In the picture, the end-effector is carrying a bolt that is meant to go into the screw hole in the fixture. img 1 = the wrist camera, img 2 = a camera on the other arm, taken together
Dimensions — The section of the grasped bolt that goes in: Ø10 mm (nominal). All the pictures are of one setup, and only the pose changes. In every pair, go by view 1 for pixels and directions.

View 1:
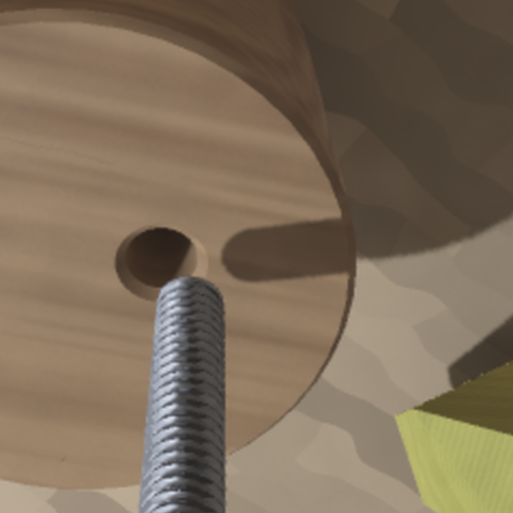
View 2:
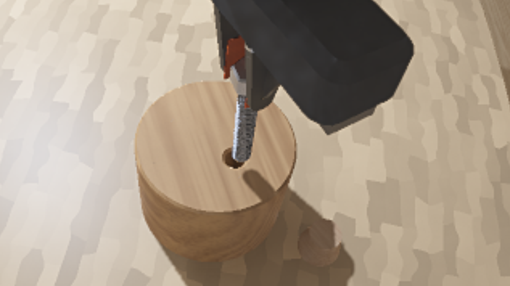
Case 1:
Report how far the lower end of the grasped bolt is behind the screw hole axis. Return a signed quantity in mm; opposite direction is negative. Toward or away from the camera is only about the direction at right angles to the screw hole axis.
0

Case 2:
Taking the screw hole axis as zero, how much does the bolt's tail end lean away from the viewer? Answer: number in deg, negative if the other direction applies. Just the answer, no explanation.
1

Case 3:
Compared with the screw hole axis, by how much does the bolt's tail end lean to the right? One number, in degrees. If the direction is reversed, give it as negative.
-1

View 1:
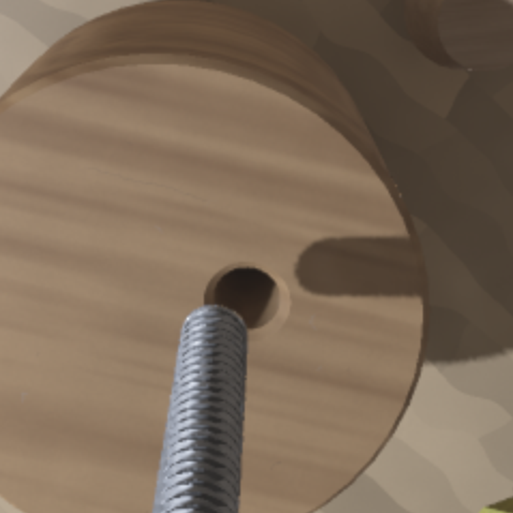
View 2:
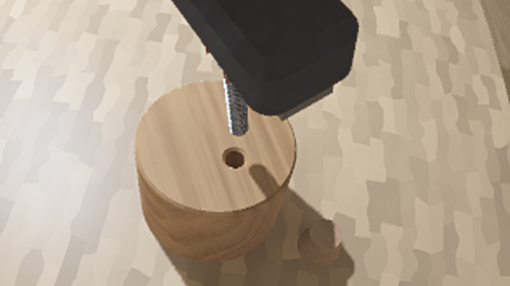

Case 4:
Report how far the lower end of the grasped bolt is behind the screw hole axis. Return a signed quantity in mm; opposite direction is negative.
-4

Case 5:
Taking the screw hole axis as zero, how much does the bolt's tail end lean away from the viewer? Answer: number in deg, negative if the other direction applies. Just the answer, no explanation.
8

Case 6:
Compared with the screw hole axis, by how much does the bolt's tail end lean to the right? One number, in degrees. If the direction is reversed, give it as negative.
-3

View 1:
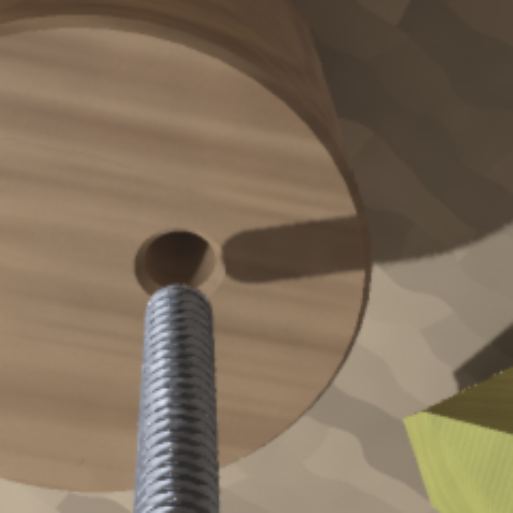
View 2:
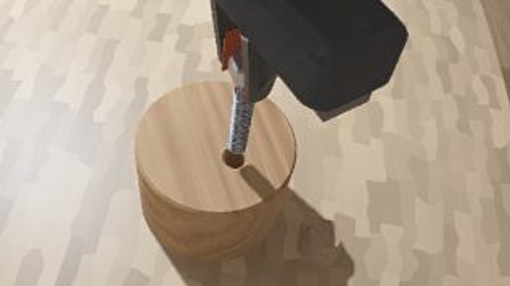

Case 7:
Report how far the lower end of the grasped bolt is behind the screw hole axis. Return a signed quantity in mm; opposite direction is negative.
0

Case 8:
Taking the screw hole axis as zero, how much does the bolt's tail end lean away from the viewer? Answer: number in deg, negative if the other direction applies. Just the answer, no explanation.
0

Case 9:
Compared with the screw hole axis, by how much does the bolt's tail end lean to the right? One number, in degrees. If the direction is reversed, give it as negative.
0

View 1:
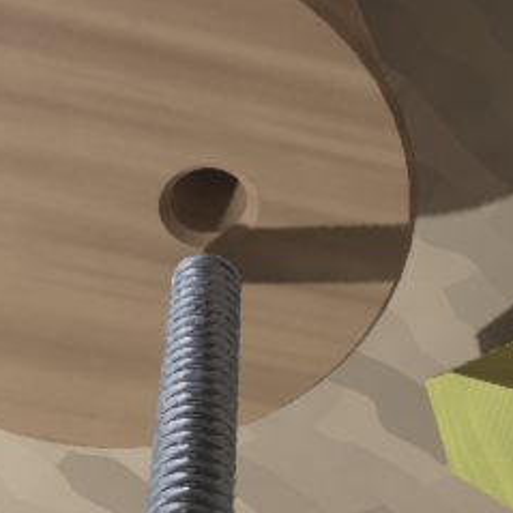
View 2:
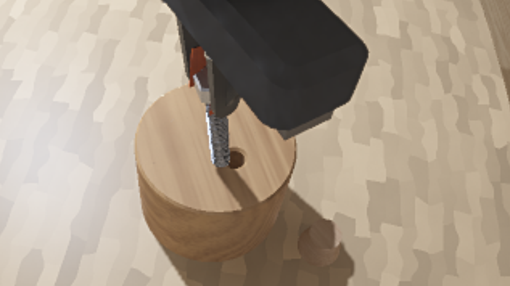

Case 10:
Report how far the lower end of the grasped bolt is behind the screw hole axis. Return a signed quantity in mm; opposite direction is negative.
9

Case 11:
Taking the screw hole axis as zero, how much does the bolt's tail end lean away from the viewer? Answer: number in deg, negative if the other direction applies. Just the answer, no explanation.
5

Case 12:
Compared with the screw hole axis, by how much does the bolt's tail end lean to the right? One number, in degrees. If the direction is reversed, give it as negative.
-4
